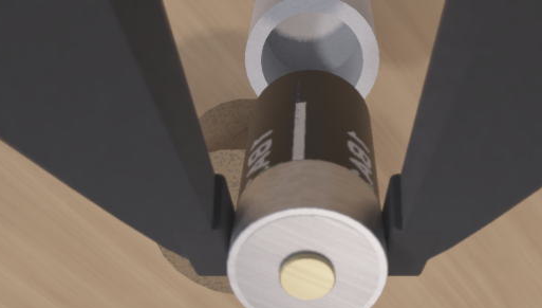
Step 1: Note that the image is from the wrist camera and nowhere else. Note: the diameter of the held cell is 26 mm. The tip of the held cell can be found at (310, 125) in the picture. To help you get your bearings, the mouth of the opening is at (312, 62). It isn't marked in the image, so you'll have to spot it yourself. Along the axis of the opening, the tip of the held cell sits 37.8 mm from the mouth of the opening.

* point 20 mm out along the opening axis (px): (311, 97)
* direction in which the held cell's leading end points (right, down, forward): [0.01, -0.62, 0.78]
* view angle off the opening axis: 23°
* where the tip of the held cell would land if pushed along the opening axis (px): (311, 55)

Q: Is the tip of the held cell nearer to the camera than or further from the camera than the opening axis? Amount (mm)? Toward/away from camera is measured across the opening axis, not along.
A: nearer, 2 mm

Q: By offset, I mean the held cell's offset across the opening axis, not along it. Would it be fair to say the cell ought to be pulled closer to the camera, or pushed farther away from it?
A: pushed
